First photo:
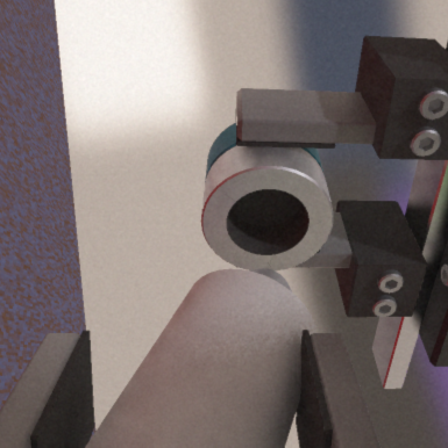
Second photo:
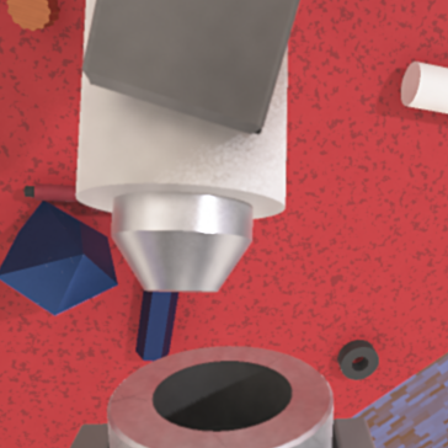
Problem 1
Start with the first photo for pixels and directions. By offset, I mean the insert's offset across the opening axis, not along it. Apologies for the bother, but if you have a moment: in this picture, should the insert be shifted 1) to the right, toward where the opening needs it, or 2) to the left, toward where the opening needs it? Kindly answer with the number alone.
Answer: 1
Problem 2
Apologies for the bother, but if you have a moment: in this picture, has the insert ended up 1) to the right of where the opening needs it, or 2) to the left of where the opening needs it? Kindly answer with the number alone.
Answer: 2
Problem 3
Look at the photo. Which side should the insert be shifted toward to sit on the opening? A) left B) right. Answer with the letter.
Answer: B
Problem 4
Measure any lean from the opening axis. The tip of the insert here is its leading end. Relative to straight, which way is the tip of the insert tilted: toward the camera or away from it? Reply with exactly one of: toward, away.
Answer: away
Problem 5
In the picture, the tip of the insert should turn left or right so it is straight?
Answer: left
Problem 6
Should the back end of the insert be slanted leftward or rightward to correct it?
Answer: It should be slanted rightward.
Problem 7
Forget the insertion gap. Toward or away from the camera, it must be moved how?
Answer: Toward the camera
